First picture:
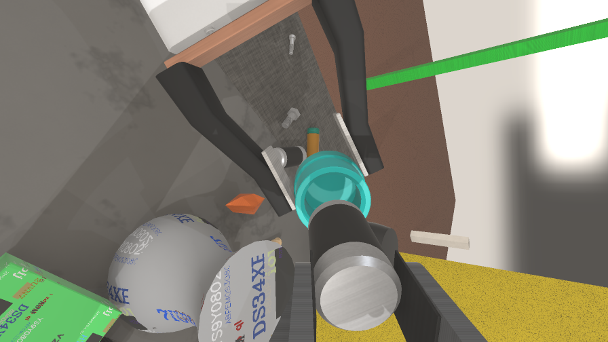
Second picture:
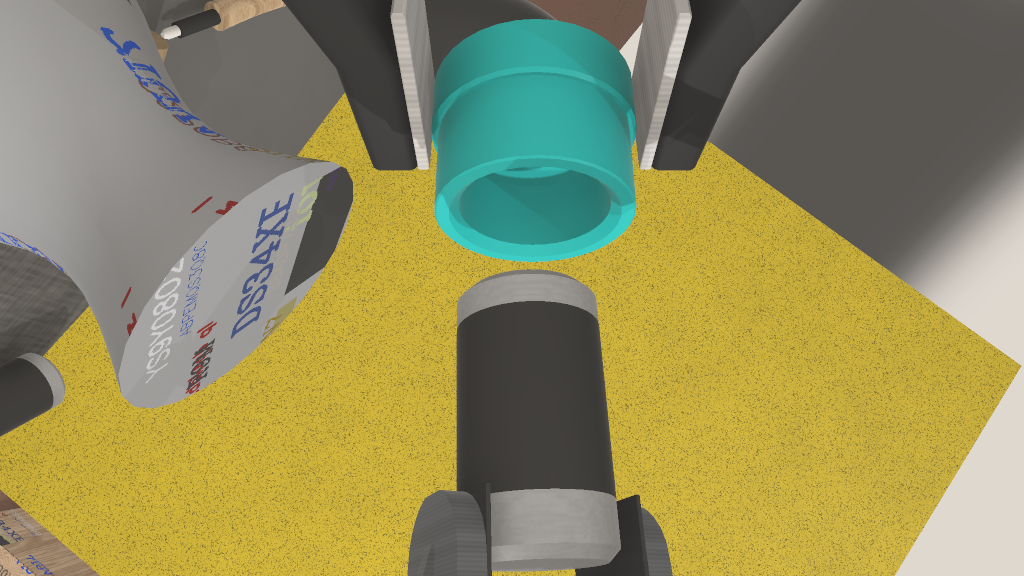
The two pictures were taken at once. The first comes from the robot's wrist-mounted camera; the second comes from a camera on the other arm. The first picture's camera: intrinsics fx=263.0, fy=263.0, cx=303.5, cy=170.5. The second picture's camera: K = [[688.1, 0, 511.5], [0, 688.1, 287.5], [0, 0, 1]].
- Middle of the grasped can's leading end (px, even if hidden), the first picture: (336, 224)
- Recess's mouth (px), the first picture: (333, 203)
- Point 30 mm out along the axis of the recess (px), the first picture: (340, 232)
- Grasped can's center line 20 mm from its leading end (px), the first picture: (343, 246)
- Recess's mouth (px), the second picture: (534, 216)
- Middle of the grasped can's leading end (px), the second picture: (526, 297)
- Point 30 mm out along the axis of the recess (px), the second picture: (537, 356)
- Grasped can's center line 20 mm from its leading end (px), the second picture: (530, 394)
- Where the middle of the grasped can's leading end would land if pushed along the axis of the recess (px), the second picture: (525, 225)
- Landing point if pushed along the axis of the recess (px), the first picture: (332, 209)
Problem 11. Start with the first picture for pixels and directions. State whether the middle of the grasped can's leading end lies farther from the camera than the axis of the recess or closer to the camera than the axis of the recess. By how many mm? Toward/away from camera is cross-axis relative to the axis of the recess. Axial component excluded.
3.8 mm farther
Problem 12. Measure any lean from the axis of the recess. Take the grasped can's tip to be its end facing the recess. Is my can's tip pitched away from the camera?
Yes.
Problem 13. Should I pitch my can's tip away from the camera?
No.
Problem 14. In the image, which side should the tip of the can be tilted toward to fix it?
Right
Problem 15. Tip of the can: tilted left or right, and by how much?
Left by 2°
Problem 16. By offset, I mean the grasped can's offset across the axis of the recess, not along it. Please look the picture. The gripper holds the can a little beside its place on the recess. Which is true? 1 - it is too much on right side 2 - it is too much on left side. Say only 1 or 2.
2
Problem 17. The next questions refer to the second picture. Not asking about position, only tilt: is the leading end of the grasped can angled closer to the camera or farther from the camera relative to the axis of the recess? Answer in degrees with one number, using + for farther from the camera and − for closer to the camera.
1
